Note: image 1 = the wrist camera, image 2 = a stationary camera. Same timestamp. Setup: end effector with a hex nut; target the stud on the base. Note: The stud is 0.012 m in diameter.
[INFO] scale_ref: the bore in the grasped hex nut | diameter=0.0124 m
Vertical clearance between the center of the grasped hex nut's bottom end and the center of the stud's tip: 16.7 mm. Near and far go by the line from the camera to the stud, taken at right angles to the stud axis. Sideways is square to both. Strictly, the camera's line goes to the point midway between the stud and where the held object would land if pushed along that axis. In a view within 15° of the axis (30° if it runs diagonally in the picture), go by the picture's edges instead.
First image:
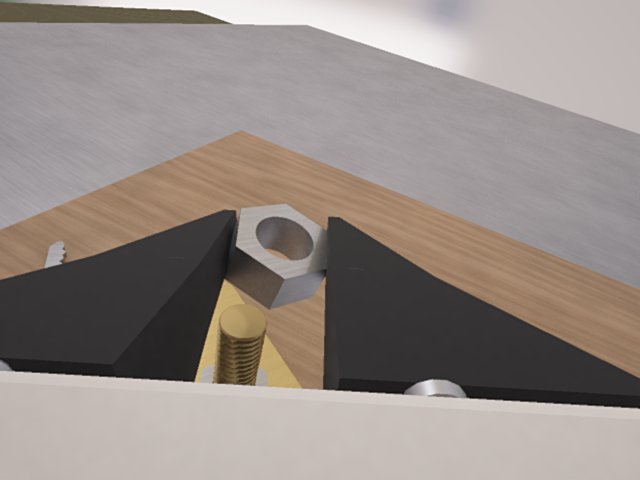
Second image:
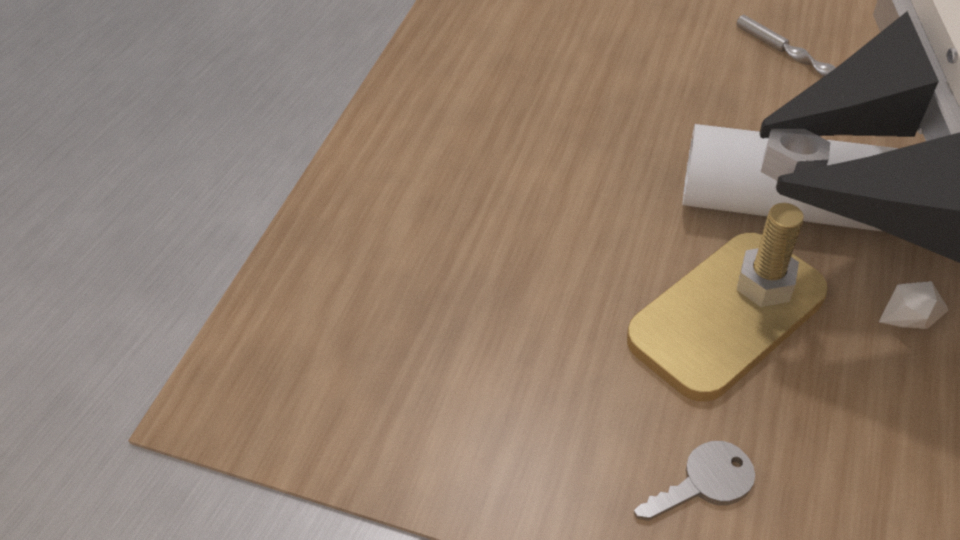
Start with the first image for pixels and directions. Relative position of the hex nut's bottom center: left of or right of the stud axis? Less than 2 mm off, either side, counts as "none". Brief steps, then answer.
Bottom at (270, 269), stud at (243, 320)
Gap along the axis ≈ 16.7 mm
Pushed straight on, it lands at (261, 320)
Its miss has a component of 17.8 px right
Scale that way ≈ 4.14 px/mm
Offset = 17.8 / 4.14 = 4.3 mm
So: right
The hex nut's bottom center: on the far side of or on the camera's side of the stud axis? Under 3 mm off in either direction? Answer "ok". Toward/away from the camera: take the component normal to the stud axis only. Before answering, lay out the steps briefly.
The first image: bottom at (270, 269), stud at (243, 320)
The second image: bottom at (791, 170), stud at (786, 214)
Let g be the gap along the axis, d the offset away from the first image's camera, and s the offset to the right in the first image
s ≈ 4.3 mm
In the first image it looks 11.5 mm out along the axis: 0.67 g + 0.75 d - 0.02 s = 11.5
In the second image it looks 14.3 mm out along the axis: 0.71 g - 0.35 d + 0.61 s = 14.3
Solving: g = 16.7 mm, d = 0.5 mm
So: ok
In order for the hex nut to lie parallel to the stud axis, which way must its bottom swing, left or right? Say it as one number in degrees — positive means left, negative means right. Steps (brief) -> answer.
Bottom at (270, 269)
10 mm back along its center line: (285, 238)
If it were straight, that would be at (277, 233)
The difference has a component of 8.2 px right
At about 4.9 px/mm, that's 8.2 / 4.9 = 1.7 mm
Its back end leans asin(1.7 / 10) = 10° that way, so its bottom points left
So: -10
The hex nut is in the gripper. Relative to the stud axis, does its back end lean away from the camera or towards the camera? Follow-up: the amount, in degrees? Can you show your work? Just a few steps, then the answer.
Bottom at (270, 269)
10 mm back along its center line: (285, 238)
If it were straight, that would be at (277, 233)
The difference has a component of 3.1 px towards the camera
At about 2.83 px/mm, that's 3.1 / 2.83 = 1.1 mm
Its back end leans asin(1.1 / 10) = 6° that way, so its bottom points away from the camera
So: towards, 6 degrees
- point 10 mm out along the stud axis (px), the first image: (247, 290)
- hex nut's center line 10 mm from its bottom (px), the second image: (799, 144)
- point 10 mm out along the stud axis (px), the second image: (792, 193)
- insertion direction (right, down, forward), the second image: [0.03, 0.64, 0.76]
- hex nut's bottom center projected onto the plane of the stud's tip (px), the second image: (780, 205)
